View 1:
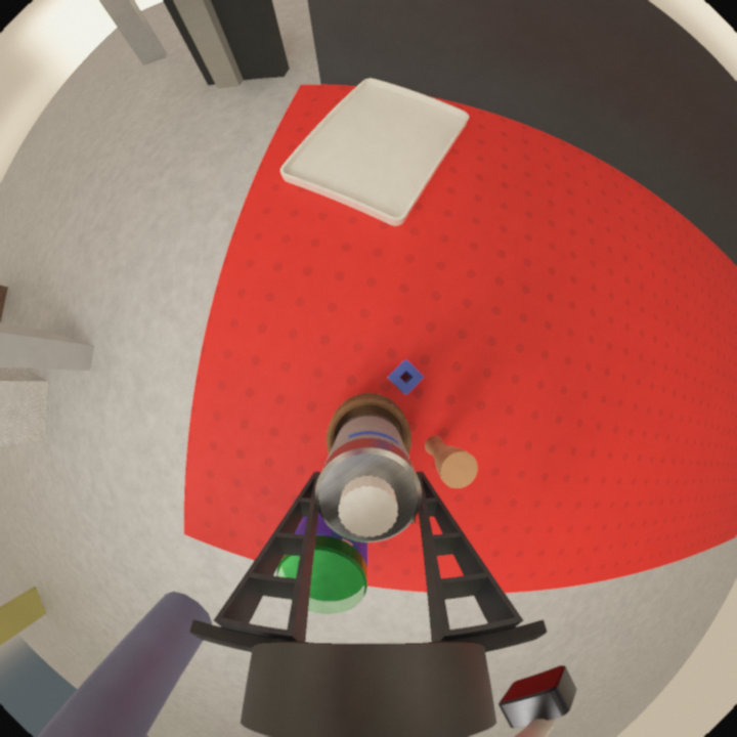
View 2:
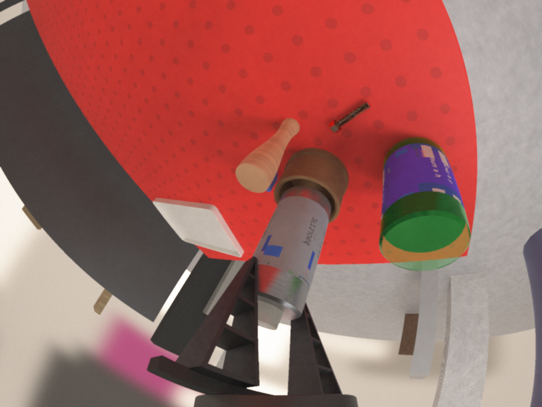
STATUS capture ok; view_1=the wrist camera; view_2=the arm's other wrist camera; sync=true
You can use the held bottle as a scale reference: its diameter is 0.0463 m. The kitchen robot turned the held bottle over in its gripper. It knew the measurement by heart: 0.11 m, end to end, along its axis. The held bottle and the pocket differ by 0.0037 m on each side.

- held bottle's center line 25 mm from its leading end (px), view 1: (368, 453)
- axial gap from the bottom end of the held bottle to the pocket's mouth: 2.1 mm
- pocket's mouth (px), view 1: (368, 441)
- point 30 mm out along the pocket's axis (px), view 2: (295, 228)
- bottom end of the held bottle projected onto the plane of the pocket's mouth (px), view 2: (306, 203)
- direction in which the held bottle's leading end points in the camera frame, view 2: [0.34, -0.68, 0.65]
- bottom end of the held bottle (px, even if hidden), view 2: (306, 204)
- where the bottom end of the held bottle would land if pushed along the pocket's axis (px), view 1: (368, 443)
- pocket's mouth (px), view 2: (305, 203)

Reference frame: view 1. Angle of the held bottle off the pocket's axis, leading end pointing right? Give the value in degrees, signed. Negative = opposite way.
+0.2

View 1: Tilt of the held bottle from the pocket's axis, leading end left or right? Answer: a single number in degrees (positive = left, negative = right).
-0.2

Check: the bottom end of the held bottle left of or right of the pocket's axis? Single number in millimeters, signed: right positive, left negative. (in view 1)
0.0

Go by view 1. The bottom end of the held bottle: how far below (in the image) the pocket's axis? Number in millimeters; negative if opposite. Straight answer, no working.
+1.5

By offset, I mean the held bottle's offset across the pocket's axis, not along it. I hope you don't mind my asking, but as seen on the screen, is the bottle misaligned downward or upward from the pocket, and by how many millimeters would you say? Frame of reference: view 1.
Downward, 1.5 mm
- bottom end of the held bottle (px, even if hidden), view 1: (368, 443)
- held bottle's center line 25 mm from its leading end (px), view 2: (298, 225)

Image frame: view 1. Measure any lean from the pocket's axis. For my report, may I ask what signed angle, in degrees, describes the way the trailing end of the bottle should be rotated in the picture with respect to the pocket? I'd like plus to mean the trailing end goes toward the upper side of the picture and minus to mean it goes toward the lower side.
+2.6°
